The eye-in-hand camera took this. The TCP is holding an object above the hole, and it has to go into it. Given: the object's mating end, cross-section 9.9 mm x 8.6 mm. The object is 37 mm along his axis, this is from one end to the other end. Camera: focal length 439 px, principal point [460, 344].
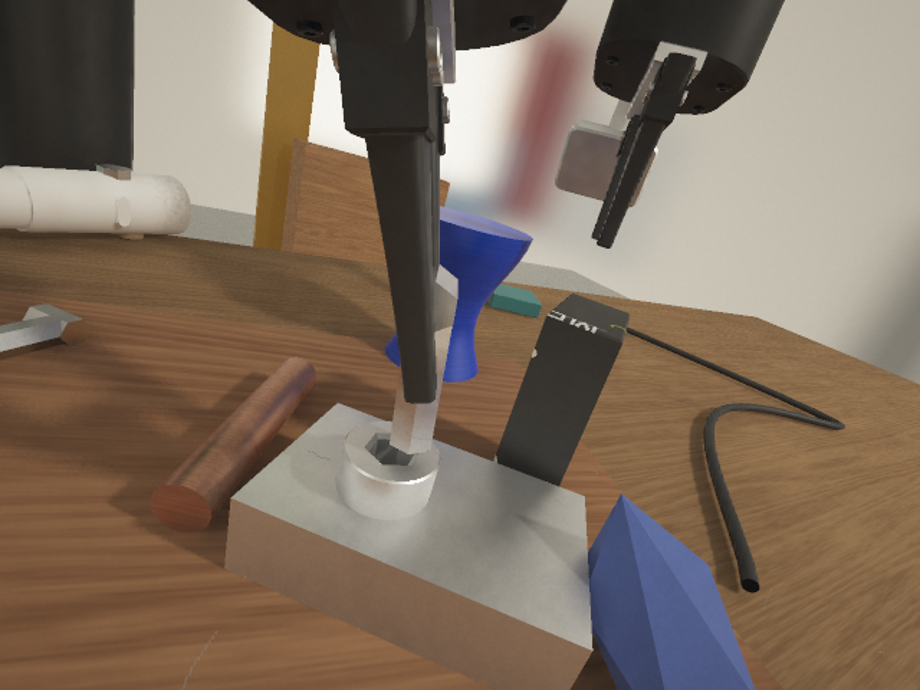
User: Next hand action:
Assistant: Swing the object's top 5° right, pivoting on its tip. Turn it 14° clockwise, as seen from its top. Move the object 3 mm left and 1 mm away from the camera. Then push it straight in.
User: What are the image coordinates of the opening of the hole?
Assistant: [393, 448]
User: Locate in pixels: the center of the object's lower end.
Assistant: [410, 443]
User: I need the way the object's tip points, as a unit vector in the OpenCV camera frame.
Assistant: [-0.17, 0.92, 0.35]
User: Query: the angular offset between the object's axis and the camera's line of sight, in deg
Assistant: 56°
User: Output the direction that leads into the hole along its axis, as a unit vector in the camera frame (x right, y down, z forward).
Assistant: [-0.26, 0.89, 0.37]
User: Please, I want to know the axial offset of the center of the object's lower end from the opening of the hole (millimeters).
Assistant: 3 mm
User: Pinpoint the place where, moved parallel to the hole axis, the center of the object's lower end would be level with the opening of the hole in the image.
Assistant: [407, 454]
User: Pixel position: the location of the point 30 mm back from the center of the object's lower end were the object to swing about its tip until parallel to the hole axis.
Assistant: [445, 314]
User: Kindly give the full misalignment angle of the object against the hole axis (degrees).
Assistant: 5°
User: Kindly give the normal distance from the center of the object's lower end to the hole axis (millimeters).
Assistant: 3 mm
